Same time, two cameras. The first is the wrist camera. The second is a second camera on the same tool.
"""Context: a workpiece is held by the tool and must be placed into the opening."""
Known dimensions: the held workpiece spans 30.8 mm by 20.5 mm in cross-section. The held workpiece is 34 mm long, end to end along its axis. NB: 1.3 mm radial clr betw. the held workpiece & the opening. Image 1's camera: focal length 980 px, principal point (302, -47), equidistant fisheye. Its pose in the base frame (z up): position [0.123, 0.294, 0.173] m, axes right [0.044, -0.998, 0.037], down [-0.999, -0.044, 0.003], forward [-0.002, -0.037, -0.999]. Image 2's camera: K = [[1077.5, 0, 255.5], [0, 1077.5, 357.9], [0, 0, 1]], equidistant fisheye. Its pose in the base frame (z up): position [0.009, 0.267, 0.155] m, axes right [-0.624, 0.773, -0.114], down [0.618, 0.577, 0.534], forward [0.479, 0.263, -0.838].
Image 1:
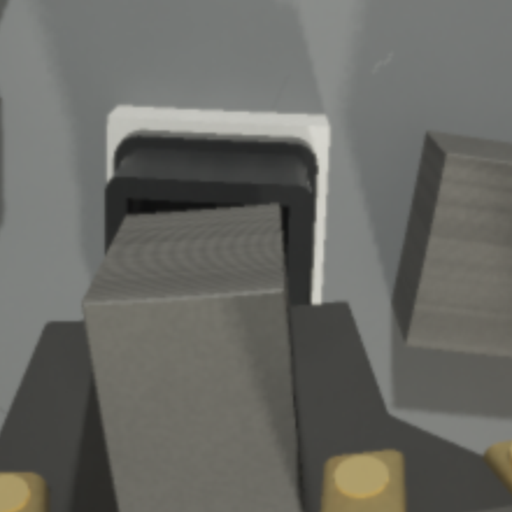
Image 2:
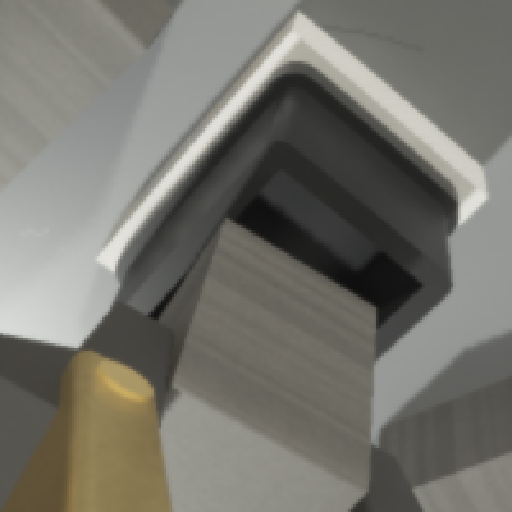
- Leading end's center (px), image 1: (215, 316)
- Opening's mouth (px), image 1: (205, 312)
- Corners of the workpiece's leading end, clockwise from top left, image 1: (126, 214), (279, 202), (300, 408), (155, 419)
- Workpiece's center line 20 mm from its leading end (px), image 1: (207, 376)
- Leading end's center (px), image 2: (234, 355)
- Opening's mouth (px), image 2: (267, 316)
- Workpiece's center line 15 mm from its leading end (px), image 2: (216, 427)
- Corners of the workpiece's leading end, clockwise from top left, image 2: (226, 216), (376, 307), (242, 475), (105, 399)
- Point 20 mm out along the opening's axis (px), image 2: (248, 405)
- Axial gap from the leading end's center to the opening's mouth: 8 mm
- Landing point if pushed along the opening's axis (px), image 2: (243, 321)
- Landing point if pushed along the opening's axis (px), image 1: (217, 295)
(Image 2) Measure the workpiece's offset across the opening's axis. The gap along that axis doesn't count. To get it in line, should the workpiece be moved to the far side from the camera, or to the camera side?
To the camera side, 2 mm.
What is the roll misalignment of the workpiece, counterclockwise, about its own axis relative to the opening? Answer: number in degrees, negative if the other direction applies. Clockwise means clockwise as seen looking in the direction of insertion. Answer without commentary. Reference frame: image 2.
8
